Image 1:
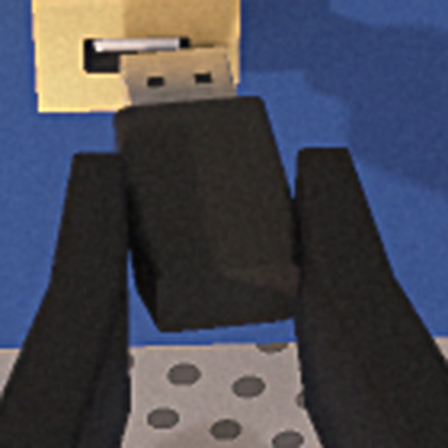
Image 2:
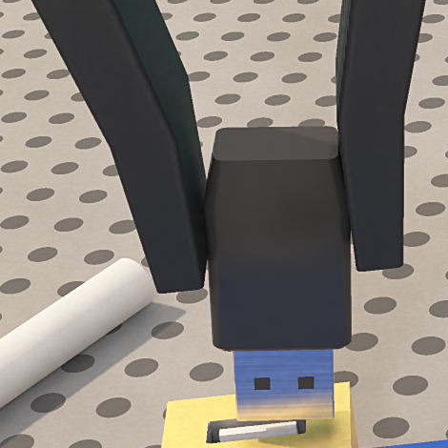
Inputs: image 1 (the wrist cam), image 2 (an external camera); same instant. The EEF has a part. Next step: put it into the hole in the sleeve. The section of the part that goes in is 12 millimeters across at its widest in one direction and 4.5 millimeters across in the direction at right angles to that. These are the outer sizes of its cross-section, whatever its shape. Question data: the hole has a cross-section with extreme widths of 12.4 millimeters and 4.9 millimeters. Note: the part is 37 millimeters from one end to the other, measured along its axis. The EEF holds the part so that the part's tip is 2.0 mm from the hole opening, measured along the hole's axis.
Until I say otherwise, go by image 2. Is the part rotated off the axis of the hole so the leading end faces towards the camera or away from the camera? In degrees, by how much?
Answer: 3° away

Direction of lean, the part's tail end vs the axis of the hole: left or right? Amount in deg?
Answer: 6° right

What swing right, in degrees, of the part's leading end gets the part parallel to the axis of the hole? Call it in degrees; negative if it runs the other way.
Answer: 6

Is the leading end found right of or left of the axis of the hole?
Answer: Right

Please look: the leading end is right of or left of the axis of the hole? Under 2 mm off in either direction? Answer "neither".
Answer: Right
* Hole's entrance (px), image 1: x=137, y=55
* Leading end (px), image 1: x=171, y=65
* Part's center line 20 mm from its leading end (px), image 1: x=199, y=181
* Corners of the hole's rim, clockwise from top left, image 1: x=82, y=38, x=191, y=36, x=190, y=71, x=83, y=73
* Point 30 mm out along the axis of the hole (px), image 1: x=143, y=229
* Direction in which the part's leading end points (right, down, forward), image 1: [-0.12, -0.66, 0.74]
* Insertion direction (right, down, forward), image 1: [-0.02, -0.64, 0.77]
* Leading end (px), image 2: x=285, y=410
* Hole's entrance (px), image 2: x=256, y=427
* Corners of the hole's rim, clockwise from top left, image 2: x=207, y=421, x=306, y=410, x=306, y=433, x=205, y=444
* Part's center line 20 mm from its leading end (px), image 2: x=280, y=272
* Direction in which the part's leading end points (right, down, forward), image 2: [-0.01, 0.86, 0.51]
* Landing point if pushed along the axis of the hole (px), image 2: x=287, y=424
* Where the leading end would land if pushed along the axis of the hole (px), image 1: x=171, y=54

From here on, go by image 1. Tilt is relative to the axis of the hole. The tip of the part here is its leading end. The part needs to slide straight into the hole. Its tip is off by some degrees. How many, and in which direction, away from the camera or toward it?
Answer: 2 degrees, toward the camera.

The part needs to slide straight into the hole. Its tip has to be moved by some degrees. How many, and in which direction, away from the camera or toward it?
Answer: 2 degrees, away from the camera.
